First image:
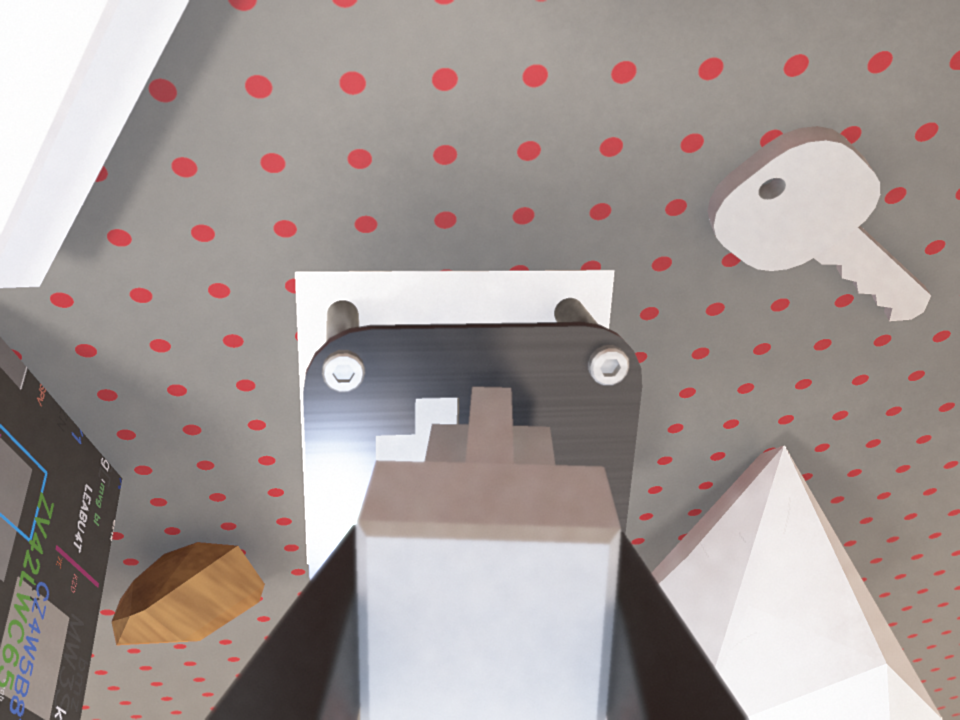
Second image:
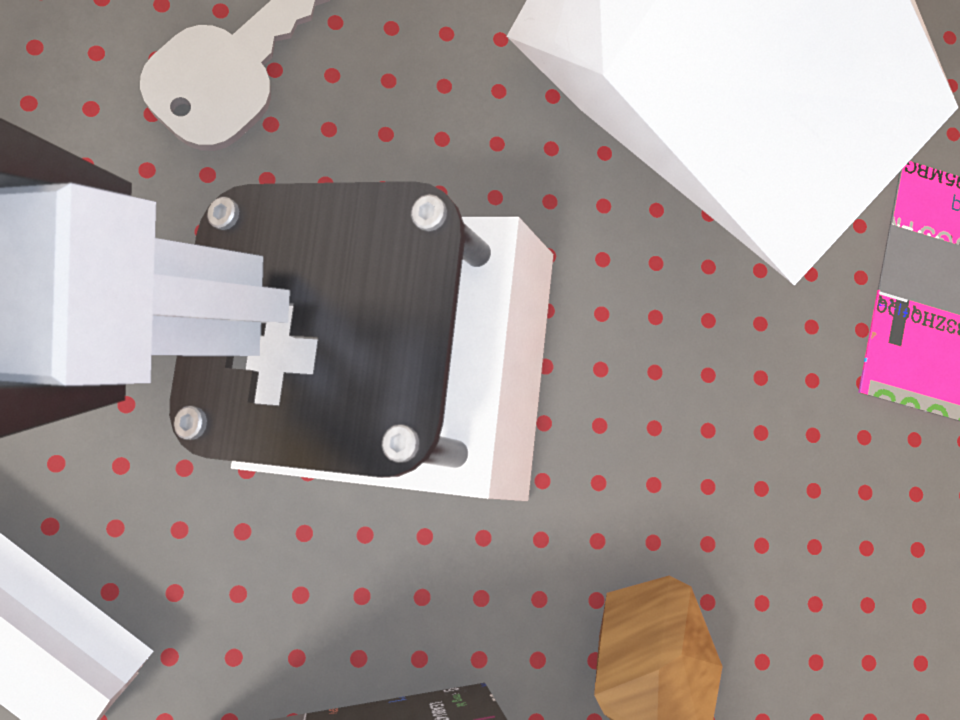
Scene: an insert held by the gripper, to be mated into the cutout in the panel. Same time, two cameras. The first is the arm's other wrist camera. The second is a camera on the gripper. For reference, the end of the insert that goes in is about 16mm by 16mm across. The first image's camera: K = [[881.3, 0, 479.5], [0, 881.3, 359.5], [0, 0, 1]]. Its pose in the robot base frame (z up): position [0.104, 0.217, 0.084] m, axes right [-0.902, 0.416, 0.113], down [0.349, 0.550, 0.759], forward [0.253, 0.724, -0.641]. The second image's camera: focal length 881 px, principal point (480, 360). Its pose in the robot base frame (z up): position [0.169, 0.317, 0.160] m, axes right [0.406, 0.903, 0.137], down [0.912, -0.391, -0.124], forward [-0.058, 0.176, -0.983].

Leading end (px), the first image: (490, 440)
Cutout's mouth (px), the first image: (436, 453)
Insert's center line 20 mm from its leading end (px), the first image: (488, 507)
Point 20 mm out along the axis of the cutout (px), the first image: (453, 531)
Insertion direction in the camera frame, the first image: [-0.15, -0.37, 0.92]
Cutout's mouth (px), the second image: (270, 352)
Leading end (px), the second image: (251, 306)
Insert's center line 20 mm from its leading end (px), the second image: (160, 298)
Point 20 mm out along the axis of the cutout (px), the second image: (192, 328)
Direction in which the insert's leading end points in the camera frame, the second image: [0.42, 0.00, 0.91]
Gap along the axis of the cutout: 2.7 mm
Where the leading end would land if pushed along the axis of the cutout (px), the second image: (260, 309)
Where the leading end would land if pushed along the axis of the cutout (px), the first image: (487, 431)

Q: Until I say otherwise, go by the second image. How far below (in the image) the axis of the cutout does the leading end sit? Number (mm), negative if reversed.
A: -6.2

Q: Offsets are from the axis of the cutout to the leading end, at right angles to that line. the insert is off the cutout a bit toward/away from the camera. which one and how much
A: away, 4.7 mm

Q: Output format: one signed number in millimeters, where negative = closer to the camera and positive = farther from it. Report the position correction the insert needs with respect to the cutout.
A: -4.7

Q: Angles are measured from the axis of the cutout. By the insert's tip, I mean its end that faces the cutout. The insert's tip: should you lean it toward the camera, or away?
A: away

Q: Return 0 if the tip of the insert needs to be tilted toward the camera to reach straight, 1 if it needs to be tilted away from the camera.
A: 1

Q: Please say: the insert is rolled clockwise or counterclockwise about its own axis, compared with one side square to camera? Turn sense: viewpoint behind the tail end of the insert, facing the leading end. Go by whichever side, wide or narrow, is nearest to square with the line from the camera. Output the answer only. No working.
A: Counterclockwise

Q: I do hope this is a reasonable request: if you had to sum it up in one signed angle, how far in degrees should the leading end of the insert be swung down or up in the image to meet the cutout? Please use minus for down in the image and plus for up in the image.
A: -11°

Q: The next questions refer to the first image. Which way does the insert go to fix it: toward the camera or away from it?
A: Away from the camera, 1.0 mm.

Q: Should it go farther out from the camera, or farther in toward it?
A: Farther out from the camera, 1.0 mm.
